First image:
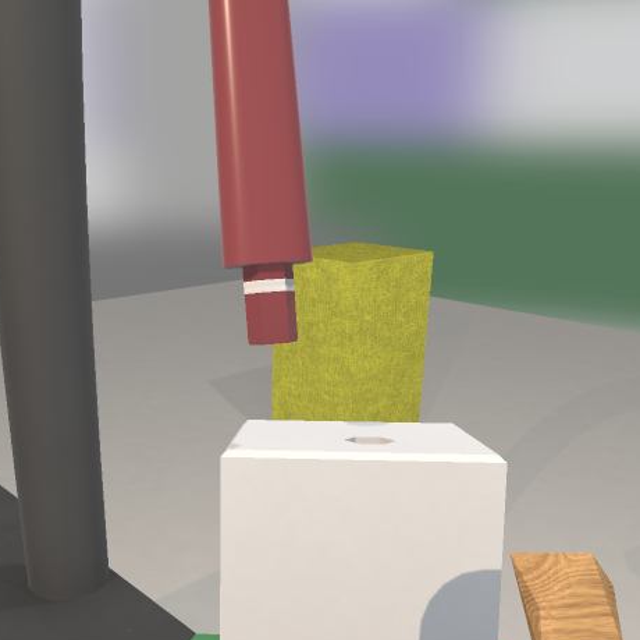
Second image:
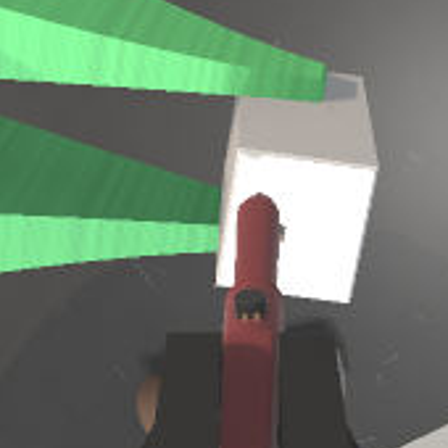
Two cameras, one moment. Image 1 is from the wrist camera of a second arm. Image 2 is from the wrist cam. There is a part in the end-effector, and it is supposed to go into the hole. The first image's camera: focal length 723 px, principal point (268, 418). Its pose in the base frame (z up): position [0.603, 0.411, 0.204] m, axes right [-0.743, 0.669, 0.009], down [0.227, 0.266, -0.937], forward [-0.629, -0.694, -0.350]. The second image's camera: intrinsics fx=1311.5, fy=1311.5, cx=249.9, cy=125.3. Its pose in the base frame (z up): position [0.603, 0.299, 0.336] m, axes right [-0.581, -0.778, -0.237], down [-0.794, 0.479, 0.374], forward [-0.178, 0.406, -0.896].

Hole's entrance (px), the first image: (370, 440)
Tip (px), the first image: (273, 343)
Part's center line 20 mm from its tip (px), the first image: (253, 74)
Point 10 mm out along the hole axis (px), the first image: (373, 319)
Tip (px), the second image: (259, 205)
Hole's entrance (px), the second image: (271, 233)
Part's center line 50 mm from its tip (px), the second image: (249, 414)
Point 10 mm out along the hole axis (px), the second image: (272, 270)
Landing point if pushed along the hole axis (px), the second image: (259, 177)
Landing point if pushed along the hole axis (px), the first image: (272, 444)
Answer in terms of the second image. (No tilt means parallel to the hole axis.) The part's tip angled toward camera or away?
away
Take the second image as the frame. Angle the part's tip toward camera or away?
toward
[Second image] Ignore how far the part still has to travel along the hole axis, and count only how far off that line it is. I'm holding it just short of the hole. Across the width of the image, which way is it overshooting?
To the left.
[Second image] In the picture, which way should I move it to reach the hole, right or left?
right
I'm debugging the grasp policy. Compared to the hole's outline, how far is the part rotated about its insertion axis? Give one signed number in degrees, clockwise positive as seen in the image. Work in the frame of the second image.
-12°
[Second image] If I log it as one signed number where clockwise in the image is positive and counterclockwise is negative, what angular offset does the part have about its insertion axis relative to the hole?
-12°
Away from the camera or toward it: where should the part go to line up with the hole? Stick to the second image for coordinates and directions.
Away from it
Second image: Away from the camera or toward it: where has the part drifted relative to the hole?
Toward it
